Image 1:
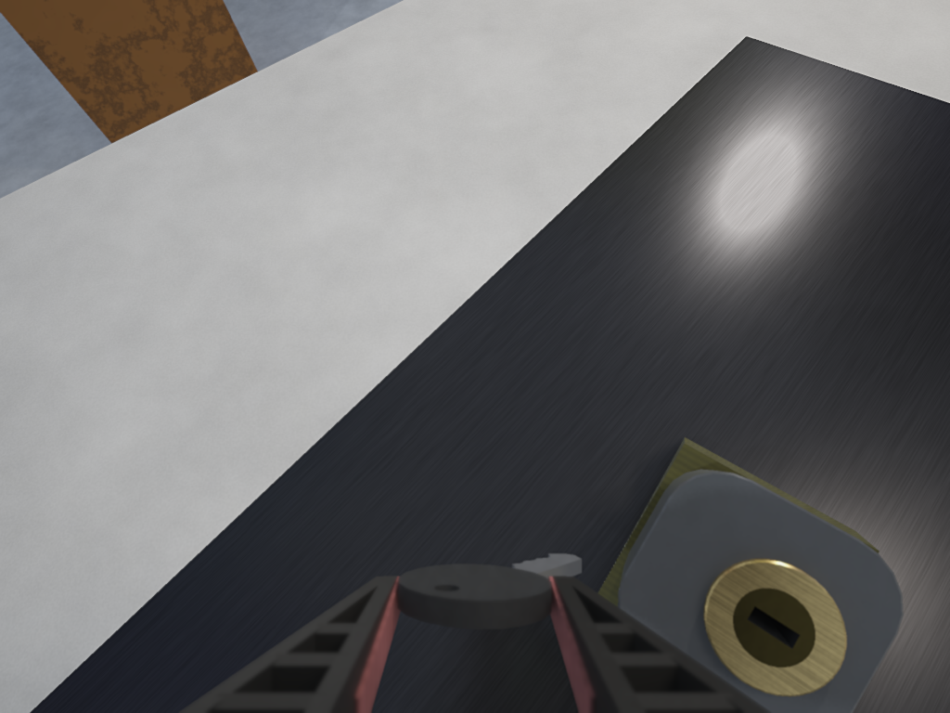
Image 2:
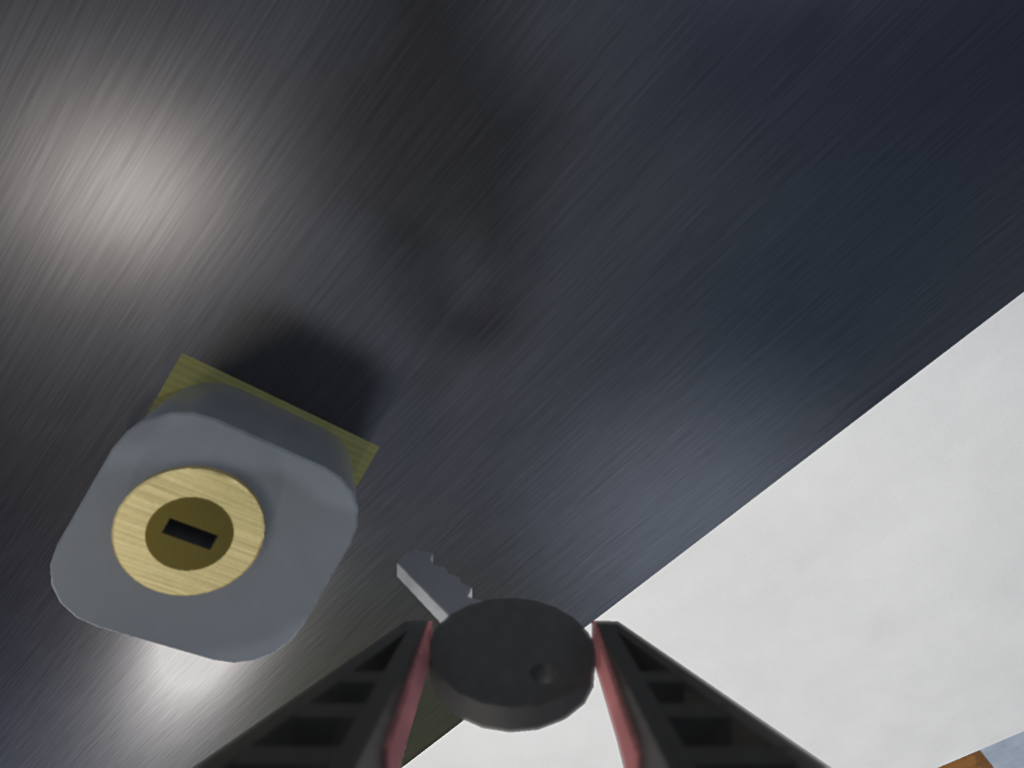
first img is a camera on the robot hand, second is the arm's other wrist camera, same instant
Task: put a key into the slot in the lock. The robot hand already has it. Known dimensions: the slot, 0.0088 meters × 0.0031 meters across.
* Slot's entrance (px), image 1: x=773, y=627
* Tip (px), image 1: x=569, y=561
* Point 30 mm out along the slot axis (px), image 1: x=820, y=689
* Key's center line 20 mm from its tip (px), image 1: x=523, y=575
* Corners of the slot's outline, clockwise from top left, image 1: x=754, y=606, x=800, y=634, x=792, y=648, x=747, y=619
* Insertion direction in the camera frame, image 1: [0.31, 0.19, 0.93]
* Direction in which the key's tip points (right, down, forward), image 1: [0.58, 0.17, 0.80]
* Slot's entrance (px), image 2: x=190, y=534
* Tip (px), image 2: x=410, y=557
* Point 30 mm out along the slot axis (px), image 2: x=139, y=632
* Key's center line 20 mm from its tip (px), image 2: x=459, y=605
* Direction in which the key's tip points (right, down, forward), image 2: [-0.58, -0.17, 0.80]
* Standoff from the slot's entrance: 1.8 mm
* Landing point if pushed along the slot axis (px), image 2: x=409, y=553
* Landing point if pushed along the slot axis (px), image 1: x=570, y=559
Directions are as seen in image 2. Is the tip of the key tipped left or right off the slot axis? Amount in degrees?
17° left
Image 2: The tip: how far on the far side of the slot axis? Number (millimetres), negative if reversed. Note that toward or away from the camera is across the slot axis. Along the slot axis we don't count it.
5.2
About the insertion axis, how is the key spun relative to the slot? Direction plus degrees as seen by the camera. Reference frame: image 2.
CCW 30°
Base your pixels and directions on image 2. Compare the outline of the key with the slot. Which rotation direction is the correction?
Clockwise
